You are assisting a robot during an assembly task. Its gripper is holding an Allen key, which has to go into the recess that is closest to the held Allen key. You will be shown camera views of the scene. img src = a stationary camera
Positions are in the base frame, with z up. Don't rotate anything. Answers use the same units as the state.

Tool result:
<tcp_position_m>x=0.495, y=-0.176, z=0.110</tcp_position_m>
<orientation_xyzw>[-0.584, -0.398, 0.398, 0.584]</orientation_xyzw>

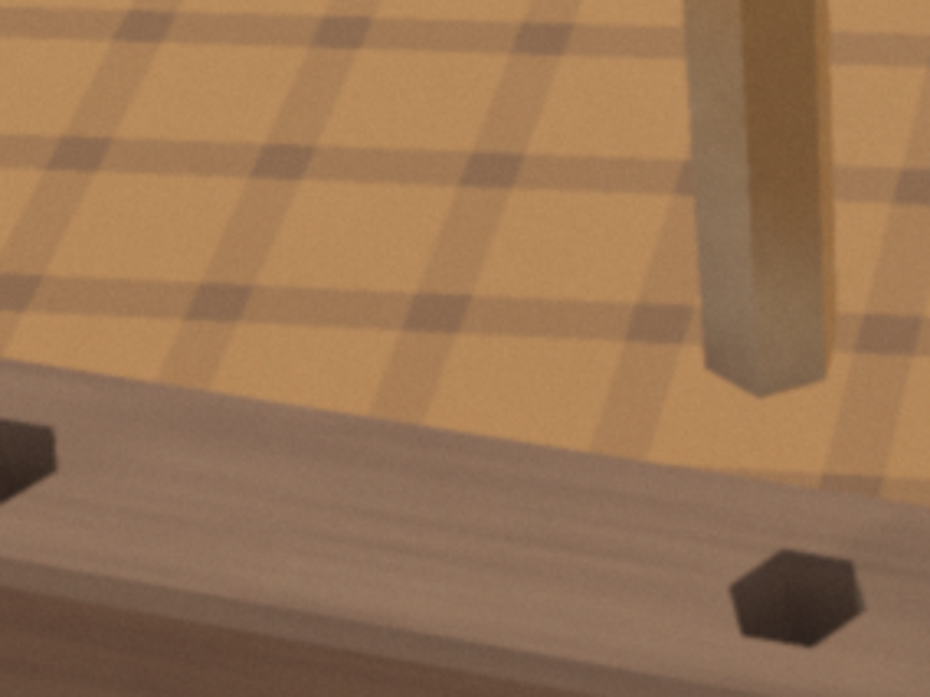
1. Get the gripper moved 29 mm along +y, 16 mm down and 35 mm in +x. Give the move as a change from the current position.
x=0.035, y=0.029, z=-0.016

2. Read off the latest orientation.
[-0.584, -0.398, 0.398, 0.584]
